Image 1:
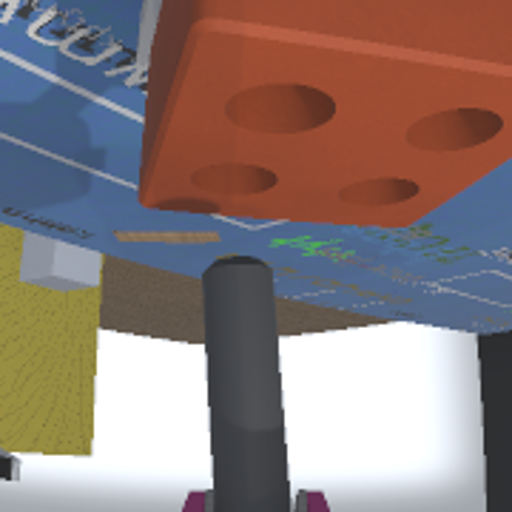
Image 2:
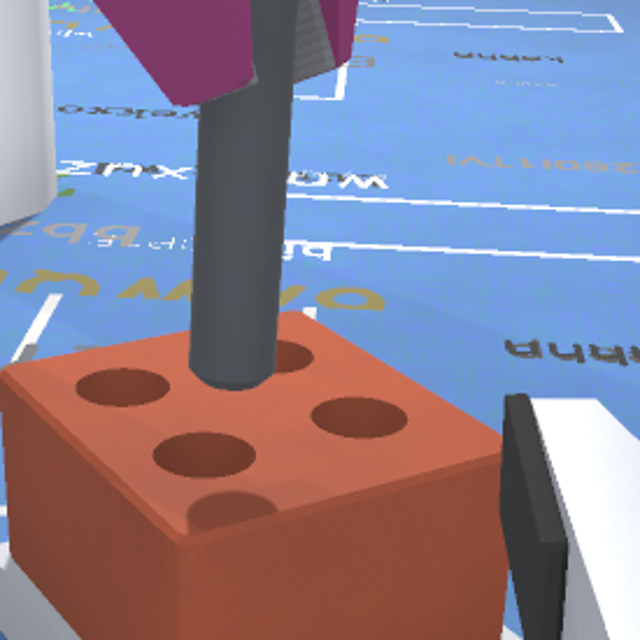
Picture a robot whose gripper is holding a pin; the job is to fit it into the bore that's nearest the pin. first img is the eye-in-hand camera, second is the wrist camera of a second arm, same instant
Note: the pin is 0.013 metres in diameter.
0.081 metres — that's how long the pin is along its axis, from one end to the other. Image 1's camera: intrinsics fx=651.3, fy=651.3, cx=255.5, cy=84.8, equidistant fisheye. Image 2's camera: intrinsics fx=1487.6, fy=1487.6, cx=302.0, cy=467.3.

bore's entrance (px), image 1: (234, 180)
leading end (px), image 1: (236, 262)
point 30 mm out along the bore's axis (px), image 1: (232, 342)
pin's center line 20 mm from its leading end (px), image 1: (243, 369)
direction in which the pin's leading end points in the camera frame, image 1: [-0.07, -0.86, 0.50]
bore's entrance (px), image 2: (204, 454)
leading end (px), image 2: (231, 380)
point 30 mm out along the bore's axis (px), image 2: (205, 273)
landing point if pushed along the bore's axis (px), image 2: (230, 464)
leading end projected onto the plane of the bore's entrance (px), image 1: (237, 190)

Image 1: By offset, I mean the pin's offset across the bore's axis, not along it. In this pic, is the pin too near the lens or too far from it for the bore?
Too far

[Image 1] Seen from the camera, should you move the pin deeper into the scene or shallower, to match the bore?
Shallower

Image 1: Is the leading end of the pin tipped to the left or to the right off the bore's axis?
left

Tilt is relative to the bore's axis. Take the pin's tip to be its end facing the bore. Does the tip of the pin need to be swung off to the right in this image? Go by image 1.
Yes.

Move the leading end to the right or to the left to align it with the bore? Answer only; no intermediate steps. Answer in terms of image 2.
left

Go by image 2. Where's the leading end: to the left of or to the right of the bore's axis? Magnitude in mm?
4.0 mm right
